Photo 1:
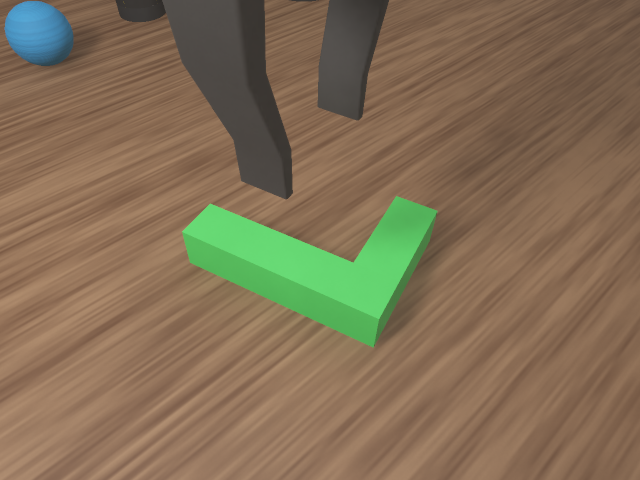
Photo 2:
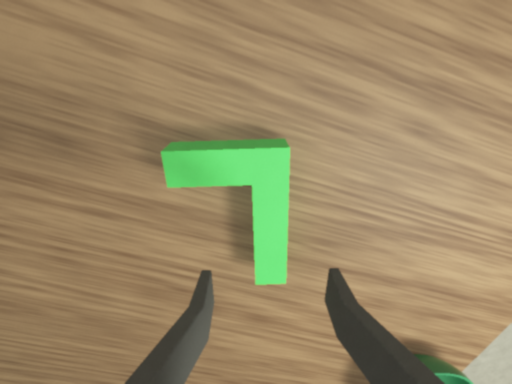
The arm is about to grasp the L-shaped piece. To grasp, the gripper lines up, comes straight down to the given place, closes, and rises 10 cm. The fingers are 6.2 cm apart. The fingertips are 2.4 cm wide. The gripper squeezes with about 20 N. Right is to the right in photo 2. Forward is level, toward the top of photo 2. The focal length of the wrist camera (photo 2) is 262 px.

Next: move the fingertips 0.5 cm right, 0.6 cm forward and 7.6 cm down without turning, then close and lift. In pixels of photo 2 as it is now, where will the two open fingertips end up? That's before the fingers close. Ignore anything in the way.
(230, 209) and (308, 208)

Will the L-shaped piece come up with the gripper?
No.
